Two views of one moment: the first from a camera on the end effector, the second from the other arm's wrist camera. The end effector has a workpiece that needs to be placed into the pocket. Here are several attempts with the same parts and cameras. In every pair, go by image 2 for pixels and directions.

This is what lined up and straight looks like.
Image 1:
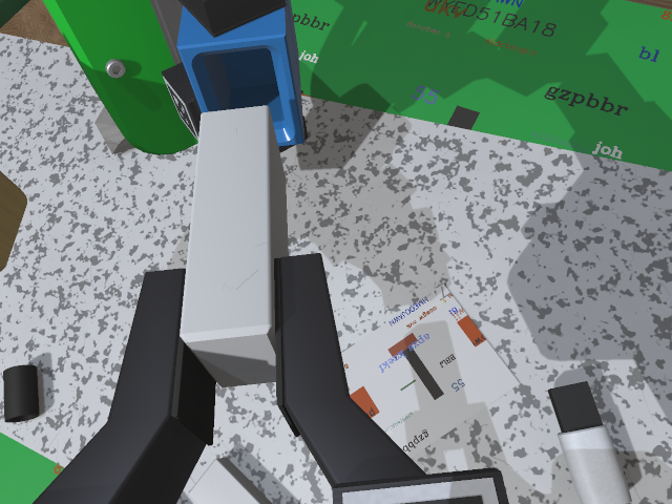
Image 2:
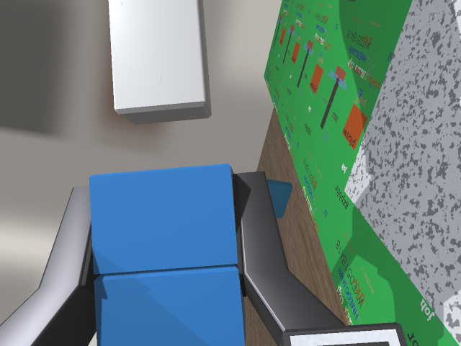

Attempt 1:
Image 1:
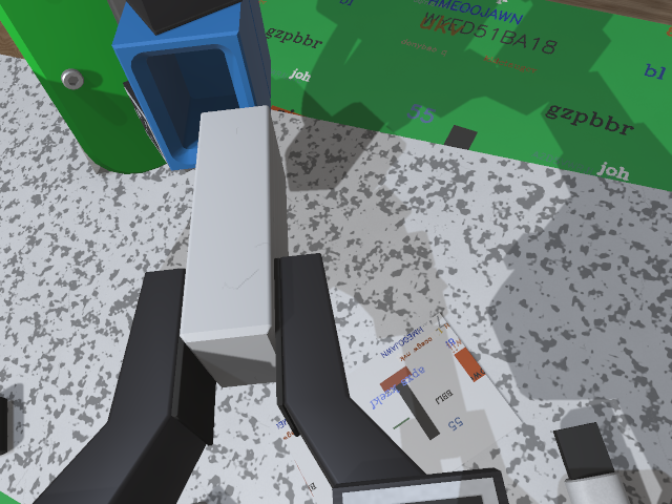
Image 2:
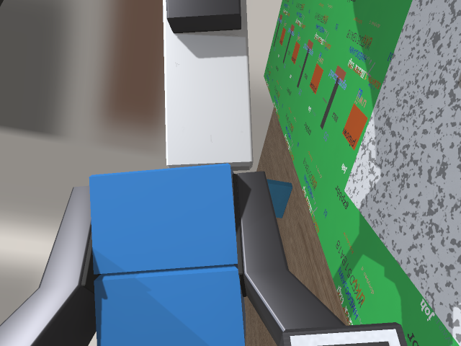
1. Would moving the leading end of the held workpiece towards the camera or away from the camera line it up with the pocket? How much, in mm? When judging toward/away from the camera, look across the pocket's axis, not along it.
towards, 4.8 mm
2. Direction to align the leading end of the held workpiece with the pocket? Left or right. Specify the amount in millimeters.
left, 9.3 mm
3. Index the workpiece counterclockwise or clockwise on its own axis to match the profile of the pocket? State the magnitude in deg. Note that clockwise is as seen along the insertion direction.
0 degrees
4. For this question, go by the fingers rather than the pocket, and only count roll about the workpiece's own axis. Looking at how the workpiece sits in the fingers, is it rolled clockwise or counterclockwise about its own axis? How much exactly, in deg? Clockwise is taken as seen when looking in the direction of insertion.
0 degrees
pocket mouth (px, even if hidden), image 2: [170, 173]
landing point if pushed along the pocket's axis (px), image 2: [212, 172]
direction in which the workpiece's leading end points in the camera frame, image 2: [0.04, 1.00, -0.08]

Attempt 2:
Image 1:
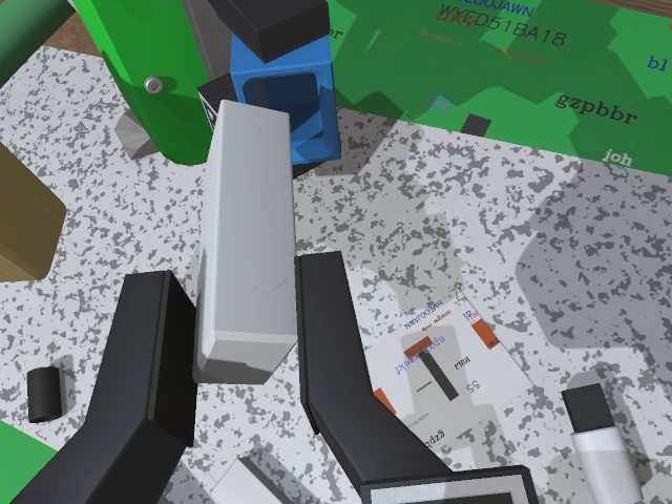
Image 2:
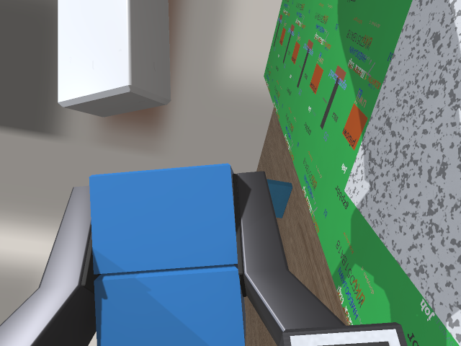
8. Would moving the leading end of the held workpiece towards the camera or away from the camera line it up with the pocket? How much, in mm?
away, 5.2 mm
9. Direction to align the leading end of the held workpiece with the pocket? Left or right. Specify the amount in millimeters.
right, 10.2 mm
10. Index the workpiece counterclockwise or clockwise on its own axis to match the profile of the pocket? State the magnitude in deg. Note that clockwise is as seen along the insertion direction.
counterclockwise, 25 degrees
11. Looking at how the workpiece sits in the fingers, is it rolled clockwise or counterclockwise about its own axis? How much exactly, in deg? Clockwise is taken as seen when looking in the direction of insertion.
clockwise, 25 degrees
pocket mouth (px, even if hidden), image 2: [170, 173]
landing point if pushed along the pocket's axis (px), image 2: [118, 173]
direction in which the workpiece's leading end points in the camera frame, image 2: [0.04, 1.00, -0.08]

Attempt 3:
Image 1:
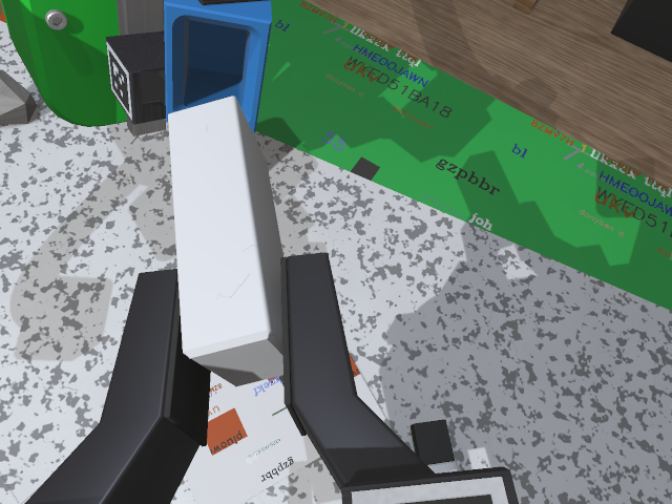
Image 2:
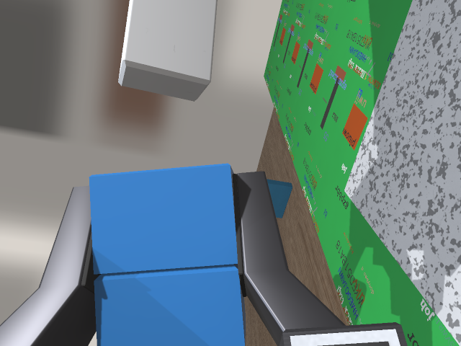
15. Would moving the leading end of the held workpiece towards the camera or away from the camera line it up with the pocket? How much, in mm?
towards, 1.9 mm
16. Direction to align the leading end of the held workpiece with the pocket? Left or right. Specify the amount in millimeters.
right, 0.3 mm
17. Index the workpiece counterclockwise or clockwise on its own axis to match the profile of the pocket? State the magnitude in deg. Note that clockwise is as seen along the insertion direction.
clockwise, 25 degrees
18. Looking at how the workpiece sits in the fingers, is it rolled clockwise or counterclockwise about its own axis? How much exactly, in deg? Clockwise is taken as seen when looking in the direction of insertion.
counterclockwise, 6 degrees
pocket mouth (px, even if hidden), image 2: [170, 173]
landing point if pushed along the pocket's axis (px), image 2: [169, 173]
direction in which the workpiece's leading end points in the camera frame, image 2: [-0.06, 0.98, -0.21]

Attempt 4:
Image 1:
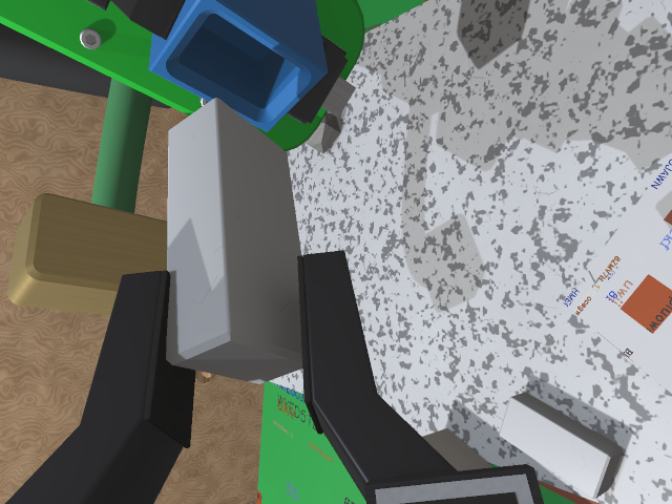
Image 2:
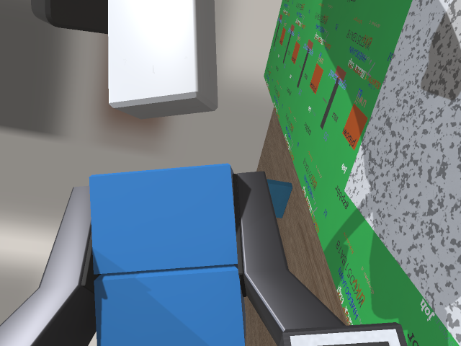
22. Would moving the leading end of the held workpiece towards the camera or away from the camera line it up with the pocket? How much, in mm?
away, 5.4 mm
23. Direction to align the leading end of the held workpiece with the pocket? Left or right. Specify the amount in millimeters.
right, 0.1 mm
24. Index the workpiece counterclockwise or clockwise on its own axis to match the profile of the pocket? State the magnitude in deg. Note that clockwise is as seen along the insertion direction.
counterclockwise, 14 degrees
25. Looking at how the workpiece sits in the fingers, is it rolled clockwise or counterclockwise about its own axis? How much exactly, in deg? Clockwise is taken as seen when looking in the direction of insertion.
counterclockwise, 29 degrees
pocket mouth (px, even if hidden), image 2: [170, 173]
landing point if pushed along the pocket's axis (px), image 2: [169, 170]
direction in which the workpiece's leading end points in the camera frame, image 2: [0.04, 1.00, -0.08]
